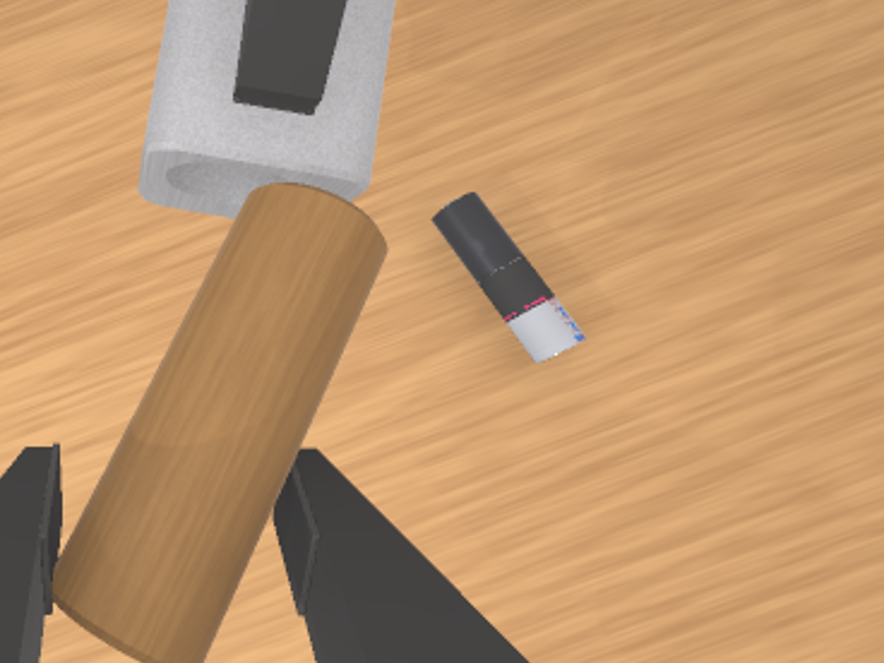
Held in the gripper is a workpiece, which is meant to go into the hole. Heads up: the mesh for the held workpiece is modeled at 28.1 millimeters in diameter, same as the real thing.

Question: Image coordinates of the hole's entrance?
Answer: (229, 185)
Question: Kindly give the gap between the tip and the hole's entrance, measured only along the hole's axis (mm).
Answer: 14
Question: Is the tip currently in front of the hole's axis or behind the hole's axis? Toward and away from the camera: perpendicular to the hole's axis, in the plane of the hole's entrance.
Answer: In front
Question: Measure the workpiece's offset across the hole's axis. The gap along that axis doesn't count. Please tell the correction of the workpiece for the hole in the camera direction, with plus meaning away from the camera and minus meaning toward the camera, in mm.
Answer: +28 mm
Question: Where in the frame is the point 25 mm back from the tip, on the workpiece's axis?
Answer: (262, 335)
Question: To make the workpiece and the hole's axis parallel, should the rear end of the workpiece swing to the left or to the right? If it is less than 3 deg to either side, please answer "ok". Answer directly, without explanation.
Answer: Right
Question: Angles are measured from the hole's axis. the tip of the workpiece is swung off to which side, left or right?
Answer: right
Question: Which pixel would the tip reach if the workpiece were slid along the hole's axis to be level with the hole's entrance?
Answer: (327, 152)
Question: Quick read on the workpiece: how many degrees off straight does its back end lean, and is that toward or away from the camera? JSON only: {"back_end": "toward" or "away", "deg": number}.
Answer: {"back_end": "toward", "deg": 11}
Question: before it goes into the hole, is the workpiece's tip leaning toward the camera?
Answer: no
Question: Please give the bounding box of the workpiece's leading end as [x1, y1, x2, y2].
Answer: [257, 182, 381, 257]
